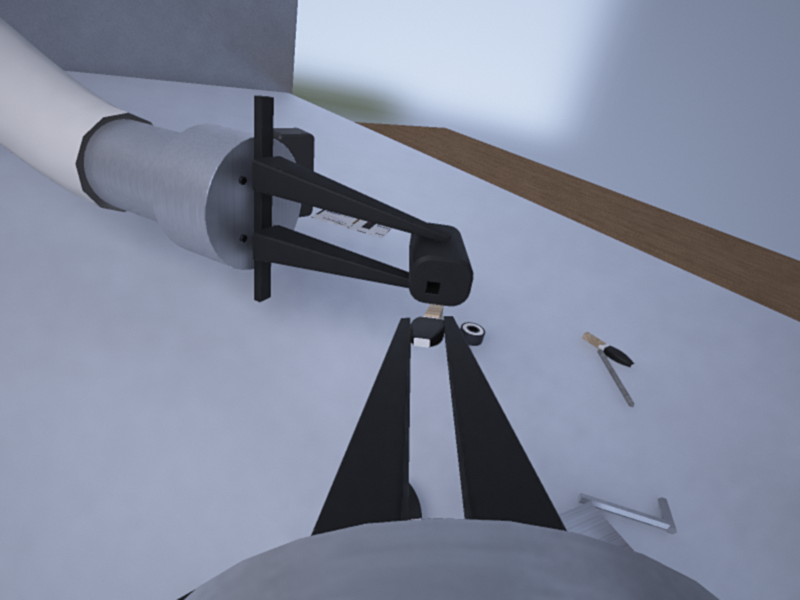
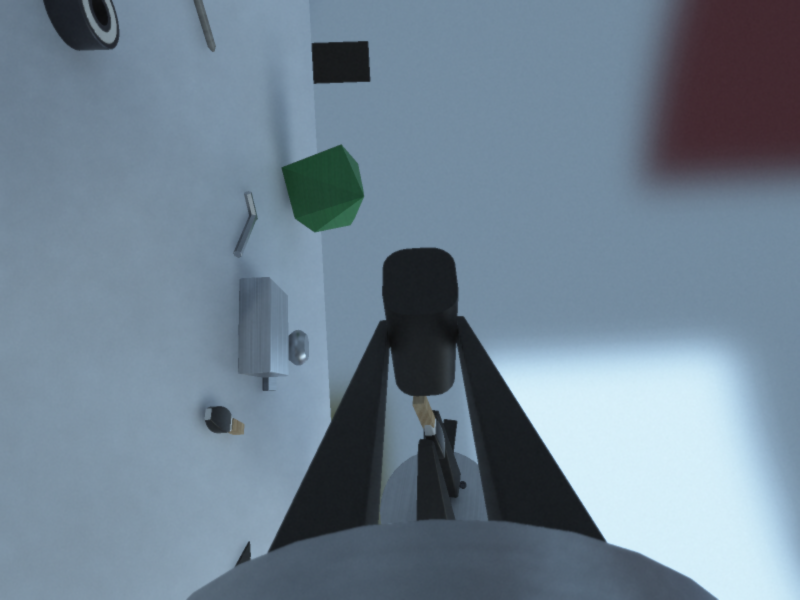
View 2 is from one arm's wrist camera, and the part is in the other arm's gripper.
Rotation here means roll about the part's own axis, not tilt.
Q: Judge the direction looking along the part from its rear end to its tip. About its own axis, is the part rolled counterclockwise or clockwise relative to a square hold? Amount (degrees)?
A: 7.8° clockwise

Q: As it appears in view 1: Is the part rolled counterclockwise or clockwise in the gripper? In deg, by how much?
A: 7.8° clockwise

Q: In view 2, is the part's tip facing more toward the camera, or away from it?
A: Toward
